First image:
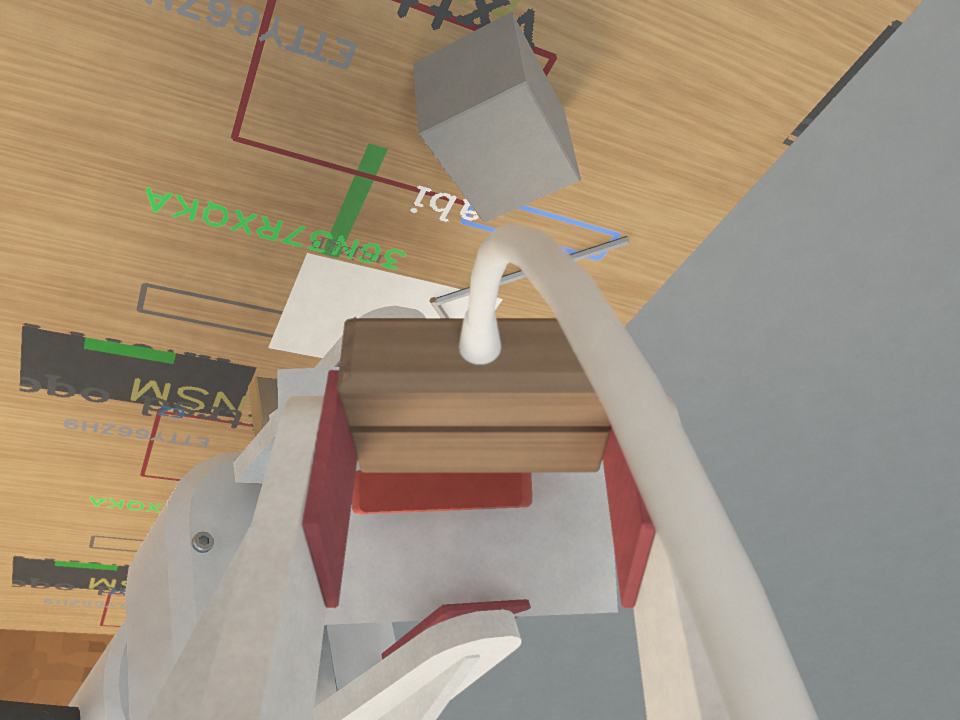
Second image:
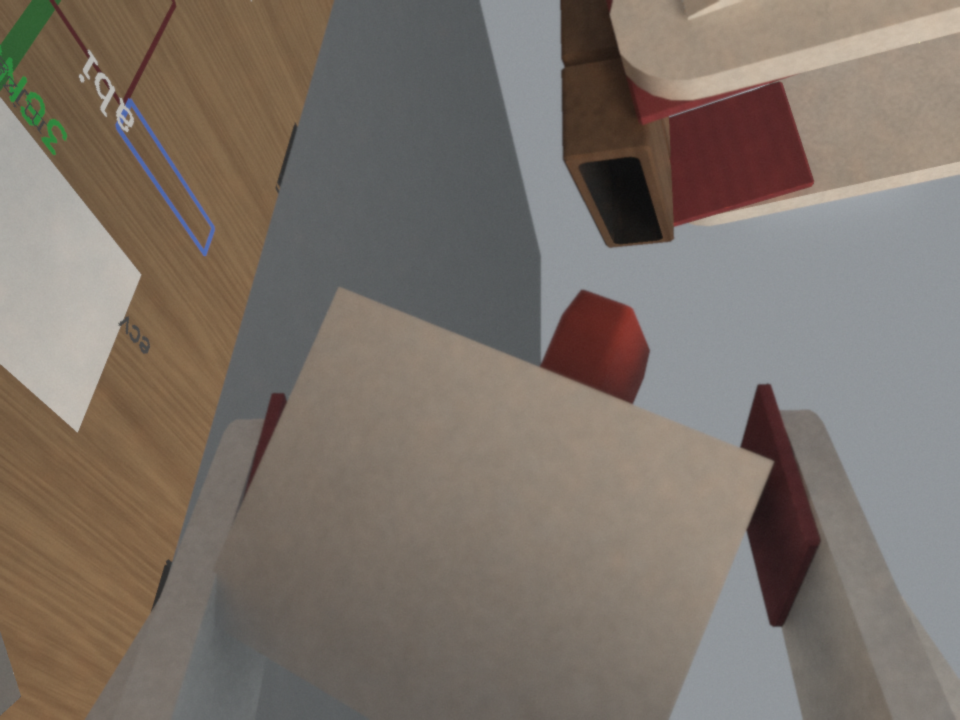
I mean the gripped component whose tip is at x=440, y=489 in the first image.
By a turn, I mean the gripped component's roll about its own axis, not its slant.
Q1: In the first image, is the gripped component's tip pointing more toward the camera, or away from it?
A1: toward

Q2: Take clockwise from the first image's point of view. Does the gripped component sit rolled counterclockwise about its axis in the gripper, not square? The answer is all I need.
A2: no

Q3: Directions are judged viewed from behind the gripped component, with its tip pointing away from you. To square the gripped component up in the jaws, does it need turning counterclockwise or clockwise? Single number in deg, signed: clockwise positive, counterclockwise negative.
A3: 14

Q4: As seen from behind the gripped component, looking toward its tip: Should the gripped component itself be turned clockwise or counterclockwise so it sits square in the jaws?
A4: clockwise

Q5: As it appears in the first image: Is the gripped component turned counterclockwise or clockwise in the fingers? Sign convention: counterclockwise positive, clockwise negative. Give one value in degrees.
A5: -14
